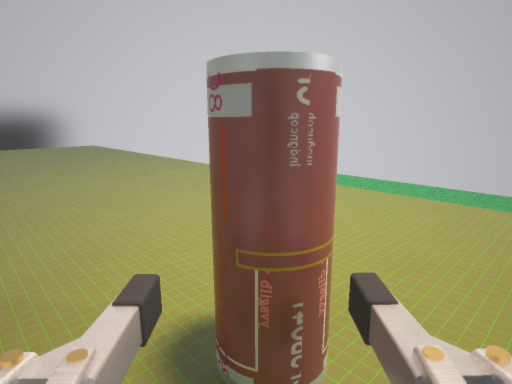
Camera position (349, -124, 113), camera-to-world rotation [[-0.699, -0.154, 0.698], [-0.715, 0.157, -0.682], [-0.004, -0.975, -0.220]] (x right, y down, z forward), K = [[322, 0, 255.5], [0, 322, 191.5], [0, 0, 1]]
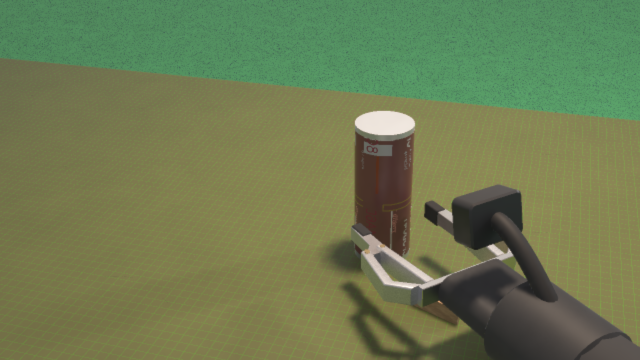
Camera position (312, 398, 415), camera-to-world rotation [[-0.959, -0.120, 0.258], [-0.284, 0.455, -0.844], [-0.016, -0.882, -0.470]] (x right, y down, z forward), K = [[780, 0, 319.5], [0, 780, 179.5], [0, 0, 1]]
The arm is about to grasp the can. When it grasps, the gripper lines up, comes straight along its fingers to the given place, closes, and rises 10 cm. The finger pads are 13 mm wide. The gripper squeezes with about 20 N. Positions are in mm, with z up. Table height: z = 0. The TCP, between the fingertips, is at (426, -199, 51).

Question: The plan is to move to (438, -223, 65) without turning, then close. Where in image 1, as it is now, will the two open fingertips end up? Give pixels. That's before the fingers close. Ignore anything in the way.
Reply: (194, 233) and (353, 232)

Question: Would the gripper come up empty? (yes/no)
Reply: no

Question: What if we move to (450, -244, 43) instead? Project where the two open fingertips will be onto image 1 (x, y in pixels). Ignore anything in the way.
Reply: (218, 257) and (350, 256)

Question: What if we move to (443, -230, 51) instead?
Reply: (203, 255) and (349, 254)
